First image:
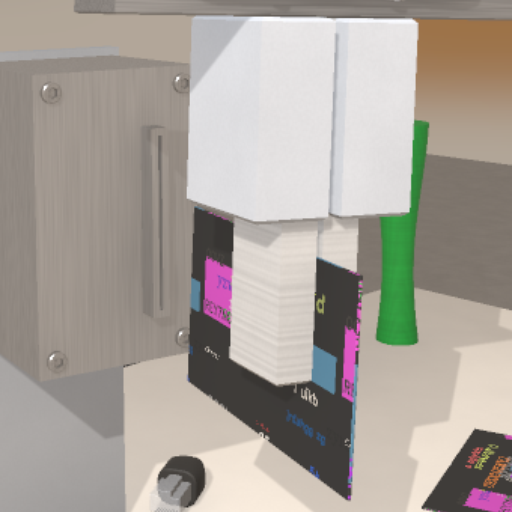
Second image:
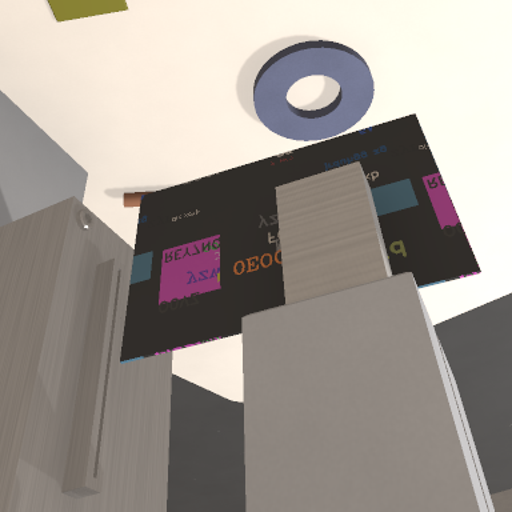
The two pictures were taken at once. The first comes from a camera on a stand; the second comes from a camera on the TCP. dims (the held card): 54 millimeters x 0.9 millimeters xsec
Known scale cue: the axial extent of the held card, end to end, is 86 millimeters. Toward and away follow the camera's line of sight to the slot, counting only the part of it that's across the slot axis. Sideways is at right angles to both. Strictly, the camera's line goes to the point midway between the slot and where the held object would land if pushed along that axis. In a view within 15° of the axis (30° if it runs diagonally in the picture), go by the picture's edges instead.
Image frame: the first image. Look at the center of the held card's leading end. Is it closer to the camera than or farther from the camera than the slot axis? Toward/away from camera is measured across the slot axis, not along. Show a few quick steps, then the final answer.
The first image: tip at (191, 294), slot at (160, 223)
The second image: tip at (132, 269), slot at (109, 359)
Let g be the gap along the axis, d the offset away from the first image's camera, and s the offset downward in the first image
s ≈ 16.4 mm
In the first image it looks 15.8 mm out along the axis: 0.55 g + 0.83 d - 0.04 s = 15.8
In the second image it looks 10.9 mm out along the axis: 0.83 g - 0.3 d + 0.48 s = 10.9
Solving: g = 8.7 mm, d = 14.0 mm
=> Farther
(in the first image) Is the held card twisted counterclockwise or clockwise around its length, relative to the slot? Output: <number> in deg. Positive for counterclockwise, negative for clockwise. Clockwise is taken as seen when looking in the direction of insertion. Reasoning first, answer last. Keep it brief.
Across its tip, its midline runs from (188, 376) to (195, 210)
Matched to the slot, that would run from (192, 375) to (191, 211)
So it's rolled about 3° clockwise
=> -3
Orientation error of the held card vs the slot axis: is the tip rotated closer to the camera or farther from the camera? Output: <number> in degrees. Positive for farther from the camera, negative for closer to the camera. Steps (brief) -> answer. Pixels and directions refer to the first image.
Tip at (191, 294)
50 mm back along its center line: (276, 343)
If it were straight, that would be at (296, 339)
The difference has a component of 16.2 px closer to the camera
At about 2.95 px/mm, that's 16.2 / 2.95 = 5.5 mm
Its rear end leans asin(5.5 / 50) = 6° that way, so its tip points farther from the camera
=> 6
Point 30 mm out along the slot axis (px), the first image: (216, 243)
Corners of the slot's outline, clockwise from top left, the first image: (158, 139), (161, 138), (163, 306), (160, 306)
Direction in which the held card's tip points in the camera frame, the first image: [-0.34, -0.10, 0.94]
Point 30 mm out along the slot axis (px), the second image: (211, 325)
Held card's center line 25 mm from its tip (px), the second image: (217, 245)
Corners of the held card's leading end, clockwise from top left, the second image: (140, 199), (141, 200), (121, 358), (119, 356)
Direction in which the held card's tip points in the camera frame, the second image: [-0.94, 0.30, 0.16]
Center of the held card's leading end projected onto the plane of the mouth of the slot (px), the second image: (105, 279)
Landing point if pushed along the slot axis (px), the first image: (176, 287)
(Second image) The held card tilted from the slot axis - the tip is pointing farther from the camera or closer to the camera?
Closer
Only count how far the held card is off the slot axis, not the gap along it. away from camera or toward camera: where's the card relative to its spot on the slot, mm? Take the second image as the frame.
away from camera, 8.1 mm
